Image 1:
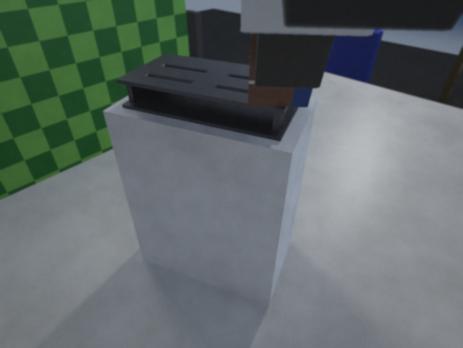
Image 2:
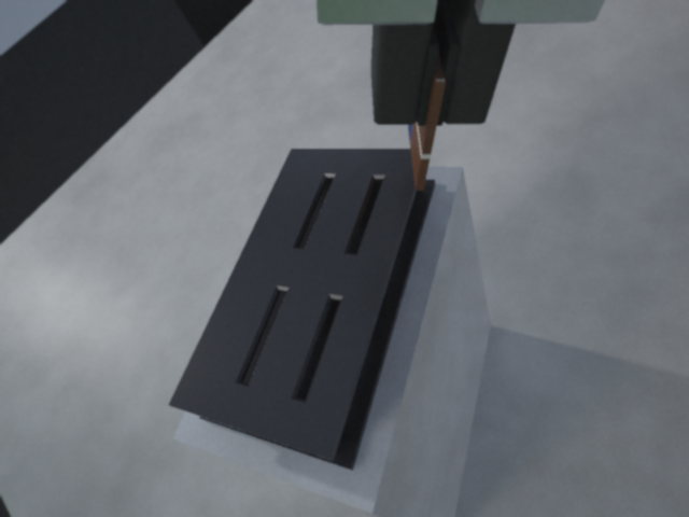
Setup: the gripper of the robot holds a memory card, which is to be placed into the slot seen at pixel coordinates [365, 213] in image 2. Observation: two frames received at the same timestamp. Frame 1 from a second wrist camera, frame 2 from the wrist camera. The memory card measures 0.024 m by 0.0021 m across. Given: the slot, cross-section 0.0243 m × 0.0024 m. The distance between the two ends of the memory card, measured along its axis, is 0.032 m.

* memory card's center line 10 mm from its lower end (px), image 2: [420, 128]
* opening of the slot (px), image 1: [241, 90]
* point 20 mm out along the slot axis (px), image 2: [340, 160]
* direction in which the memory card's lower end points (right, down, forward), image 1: [0.00, 0.55, 0.83]
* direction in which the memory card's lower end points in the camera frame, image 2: [0.00, 0.55, 0.83]
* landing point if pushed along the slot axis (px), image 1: [277, 106]
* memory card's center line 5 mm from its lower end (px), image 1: [278, 95]
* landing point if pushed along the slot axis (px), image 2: [415, 158]
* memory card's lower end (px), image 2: [415, 157]
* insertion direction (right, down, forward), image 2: [0.32, 0.52, 0.79]
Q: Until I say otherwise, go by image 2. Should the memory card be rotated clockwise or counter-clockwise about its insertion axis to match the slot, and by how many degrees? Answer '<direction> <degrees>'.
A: clockwise 19
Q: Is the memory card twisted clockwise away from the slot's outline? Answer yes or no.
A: No
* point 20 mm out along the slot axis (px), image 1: [242, 43]
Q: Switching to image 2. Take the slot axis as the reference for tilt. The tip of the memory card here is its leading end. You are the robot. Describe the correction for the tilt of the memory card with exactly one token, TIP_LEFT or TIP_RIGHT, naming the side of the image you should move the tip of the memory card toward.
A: TIP_RIGHT
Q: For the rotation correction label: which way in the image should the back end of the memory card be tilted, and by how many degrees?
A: Left, 18°
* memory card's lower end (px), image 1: [277, 104]
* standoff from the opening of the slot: 0.5 mm
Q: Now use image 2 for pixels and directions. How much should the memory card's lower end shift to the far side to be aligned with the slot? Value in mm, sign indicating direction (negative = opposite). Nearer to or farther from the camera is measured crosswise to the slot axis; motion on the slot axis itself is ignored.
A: -11.6
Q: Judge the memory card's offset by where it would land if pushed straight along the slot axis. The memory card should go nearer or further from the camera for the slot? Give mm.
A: Nearer, 11.6 mm.
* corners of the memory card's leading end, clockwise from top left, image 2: [407, 127], [415, 127], [423, 190], [415, 191]
